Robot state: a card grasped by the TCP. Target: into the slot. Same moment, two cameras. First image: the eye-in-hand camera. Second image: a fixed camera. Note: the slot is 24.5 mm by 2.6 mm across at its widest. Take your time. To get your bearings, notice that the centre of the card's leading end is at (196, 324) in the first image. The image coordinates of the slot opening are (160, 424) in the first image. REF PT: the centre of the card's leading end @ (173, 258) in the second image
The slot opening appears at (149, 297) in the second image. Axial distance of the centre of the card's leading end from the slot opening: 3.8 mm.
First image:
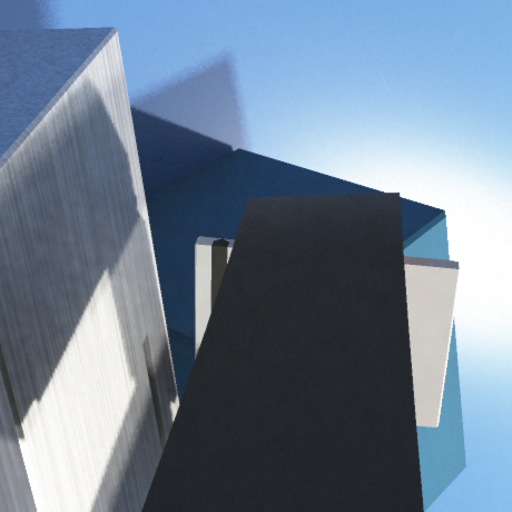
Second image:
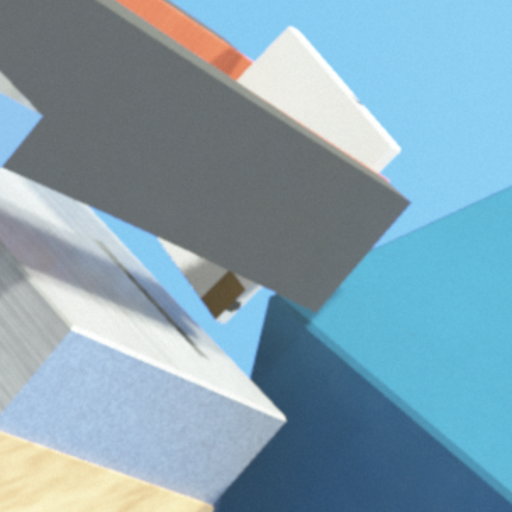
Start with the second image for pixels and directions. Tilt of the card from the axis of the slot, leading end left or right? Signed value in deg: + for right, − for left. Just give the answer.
-4.4

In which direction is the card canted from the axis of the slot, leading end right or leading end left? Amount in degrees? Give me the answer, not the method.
4.4° left

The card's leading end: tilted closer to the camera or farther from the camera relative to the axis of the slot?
Farther

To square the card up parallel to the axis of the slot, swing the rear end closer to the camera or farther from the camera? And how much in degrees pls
6.5° farther

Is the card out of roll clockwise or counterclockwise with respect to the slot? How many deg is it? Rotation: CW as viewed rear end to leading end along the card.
0.0°

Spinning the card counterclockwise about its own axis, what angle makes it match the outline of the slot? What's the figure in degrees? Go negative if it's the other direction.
0.0

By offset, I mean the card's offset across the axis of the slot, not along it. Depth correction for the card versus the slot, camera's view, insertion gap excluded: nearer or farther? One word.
nearer
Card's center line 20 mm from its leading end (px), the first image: (354, 338)
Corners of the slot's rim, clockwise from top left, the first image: (147, 332), (176, 495), (172, 509), (142, 344)
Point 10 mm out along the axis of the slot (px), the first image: (243, 420)
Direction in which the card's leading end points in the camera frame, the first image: [-0.99, -0.10, -0.06]
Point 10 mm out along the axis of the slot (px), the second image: (199, 237)
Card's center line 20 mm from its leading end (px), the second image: (278, 152)
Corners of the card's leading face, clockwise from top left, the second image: (126, 195), (135, 199), (224, 324), (214, 321)
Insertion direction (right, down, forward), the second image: [-0.60, 0.77, 0.20]
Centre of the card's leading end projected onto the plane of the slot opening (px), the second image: (155, 279)
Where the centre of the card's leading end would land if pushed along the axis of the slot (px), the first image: (165, 325)

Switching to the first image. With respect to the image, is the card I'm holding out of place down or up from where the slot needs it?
up

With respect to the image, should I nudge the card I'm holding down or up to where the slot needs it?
down
